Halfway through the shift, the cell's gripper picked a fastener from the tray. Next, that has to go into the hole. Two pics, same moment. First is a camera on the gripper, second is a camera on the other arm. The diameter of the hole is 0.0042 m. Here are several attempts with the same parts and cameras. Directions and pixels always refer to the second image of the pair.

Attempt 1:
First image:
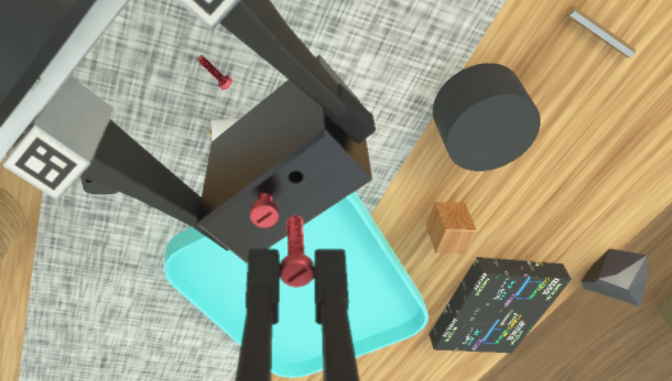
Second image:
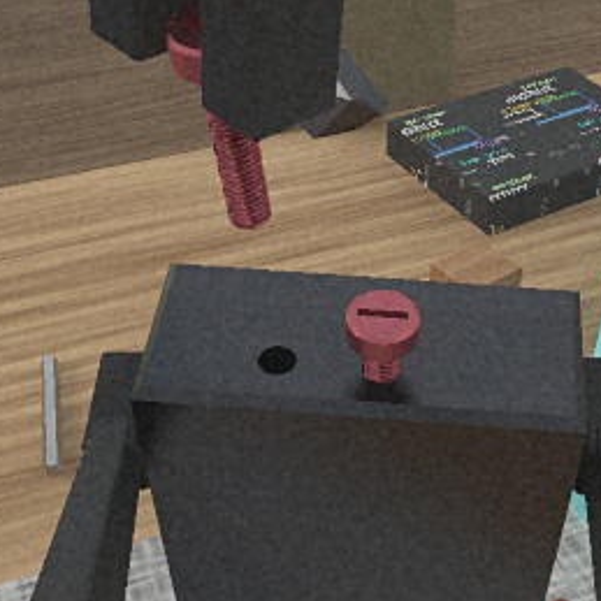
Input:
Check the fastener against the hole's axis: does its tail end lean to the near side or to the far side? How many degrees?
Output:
1.9° to the near side

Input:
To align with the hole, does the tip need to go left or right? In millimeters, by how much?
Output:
1.5 mm right

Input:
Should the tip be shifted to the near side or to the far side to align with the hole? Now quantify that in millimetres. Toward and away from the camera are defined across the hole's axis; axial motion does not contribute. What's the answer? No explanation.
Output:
1.4 mm to the far side

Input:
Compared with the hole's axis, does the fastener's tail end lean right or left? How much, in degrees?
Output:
4.5° left

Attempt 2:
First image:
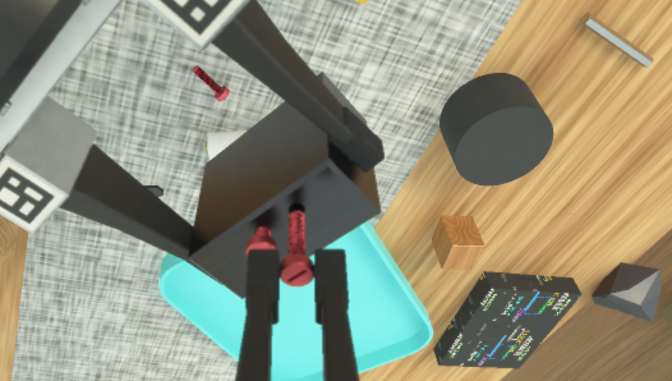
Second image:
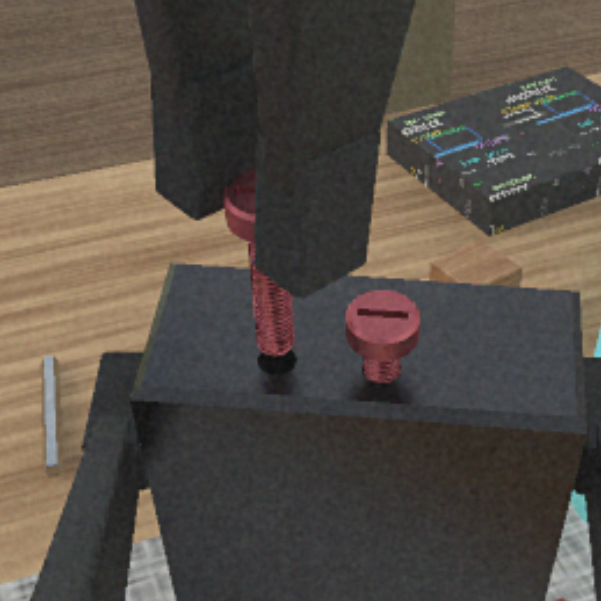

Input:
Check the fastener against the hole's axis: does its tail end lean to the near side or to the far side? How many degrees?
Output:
0.0°

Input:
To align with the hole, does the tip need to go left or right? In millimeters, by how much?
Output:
0.0 mm

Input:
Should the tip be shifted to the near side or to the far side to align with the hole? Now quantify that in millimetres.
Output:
0.0 mm

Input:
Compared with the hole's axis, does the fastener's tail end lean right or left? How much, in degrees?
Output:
0.0°

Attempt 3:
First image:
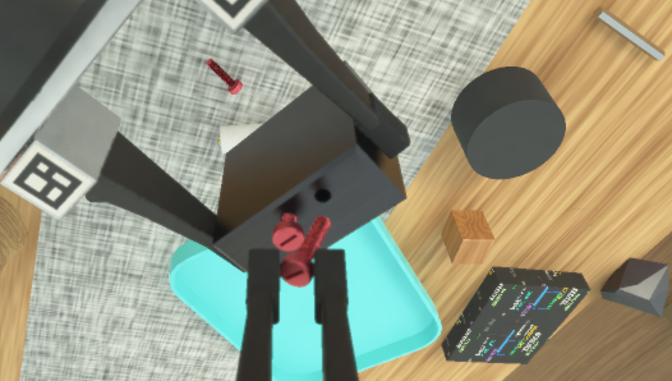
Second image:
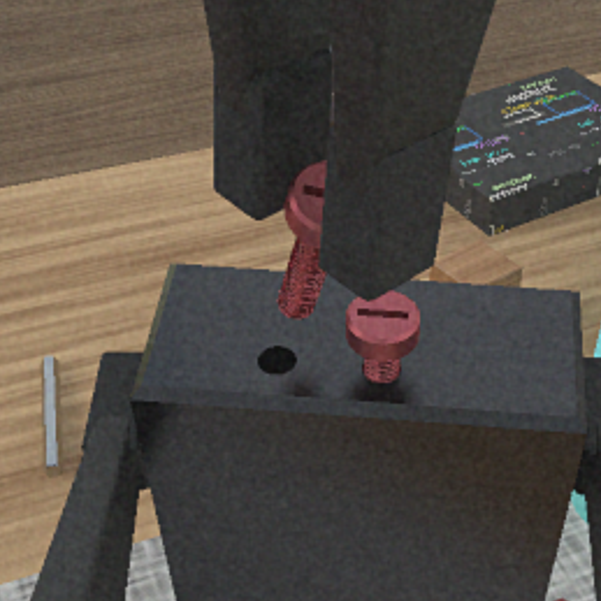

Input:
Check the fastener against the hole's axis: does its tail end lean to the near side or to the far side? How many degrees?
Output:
17.3° to the near side

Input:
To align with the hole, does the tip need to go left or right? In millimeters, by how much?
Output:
2.3 mm left

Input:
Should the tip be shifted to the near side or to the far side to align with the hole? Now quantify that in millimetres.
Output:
1.8 mm to the near side

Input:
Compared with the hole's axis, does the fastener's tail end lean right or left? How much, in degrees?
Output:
10.0° right

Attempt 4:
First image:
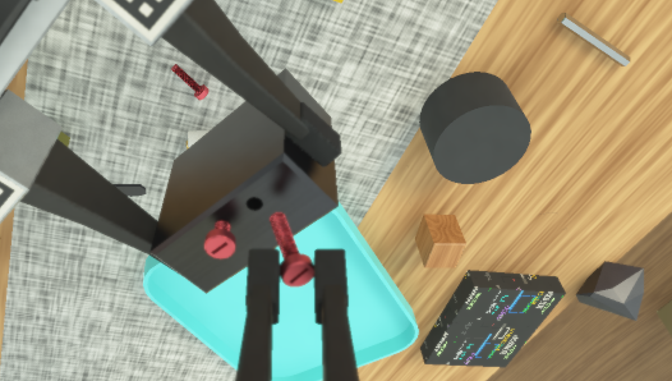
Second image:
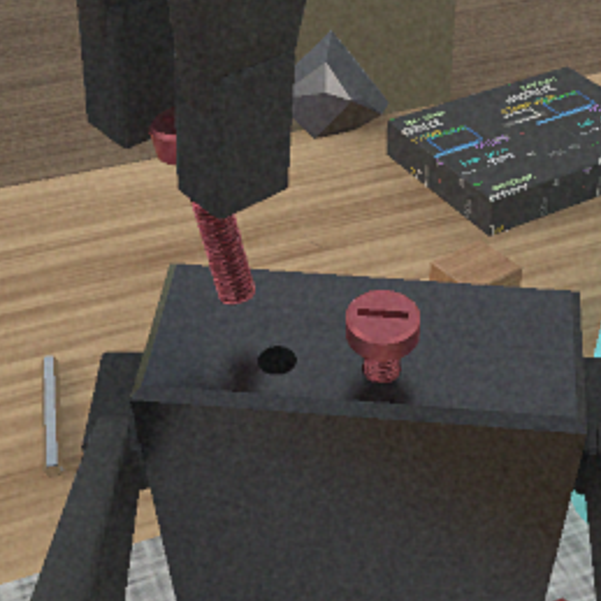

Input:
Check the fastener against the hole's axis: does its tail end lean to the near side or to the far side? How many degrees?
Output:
11.8° to the far side

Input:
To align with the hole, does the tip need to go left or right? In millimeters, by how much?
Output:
3.5 mm right

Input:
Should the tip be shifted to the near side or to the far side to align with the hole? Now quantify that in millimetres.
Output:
4.5 mm to the near side

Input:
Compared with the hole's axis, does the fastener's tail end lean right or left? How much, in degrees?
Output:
8.4° left

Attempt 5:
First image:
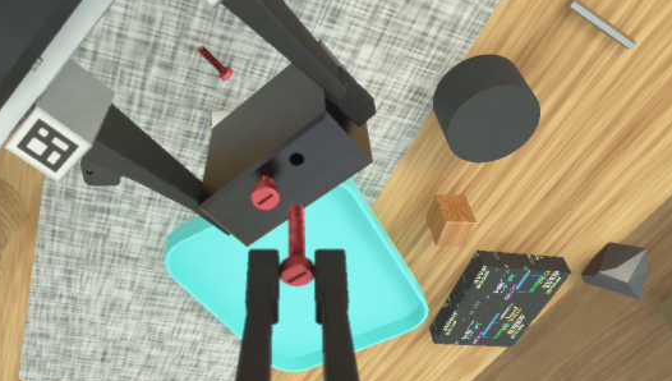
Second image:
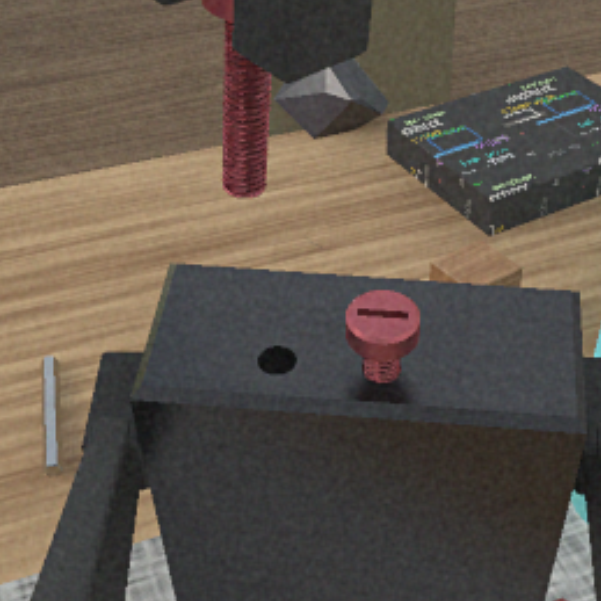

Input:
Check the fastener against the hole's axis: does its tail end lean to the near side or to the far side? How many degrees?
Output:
4.7° to the far side

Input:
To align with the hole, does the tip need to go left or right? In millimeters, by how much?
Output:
1.8 mm right

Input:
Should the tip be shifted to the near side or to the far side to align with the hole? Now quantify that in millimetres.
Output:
1.5 mm to the far side

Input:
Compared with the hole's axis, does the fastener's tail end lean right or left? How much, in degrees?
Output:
5.8° right

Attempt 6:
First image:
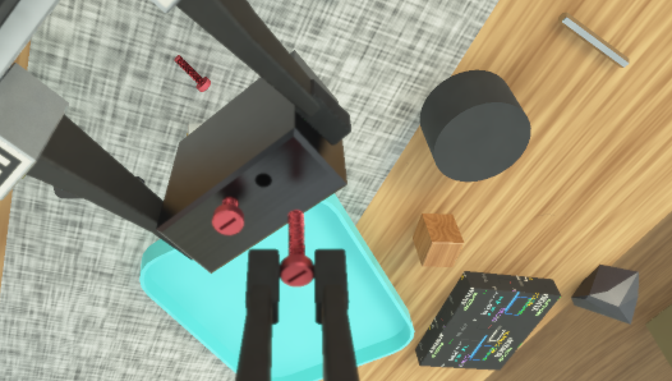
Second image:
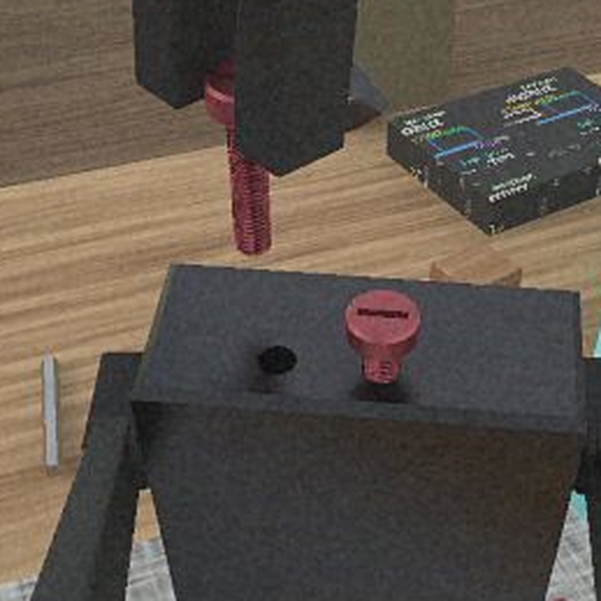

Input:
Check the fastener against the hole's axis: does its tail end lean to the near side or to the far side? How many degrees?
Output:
1.8° to the far side

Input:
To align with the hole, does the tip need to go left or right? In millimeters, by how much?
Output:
1.5 mm right

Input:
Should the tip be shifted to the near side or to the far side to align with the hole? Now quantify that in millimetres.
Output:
9.0 mm to the near side

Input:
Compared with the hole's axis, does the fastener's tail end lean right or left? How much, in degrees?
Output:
1.4° right
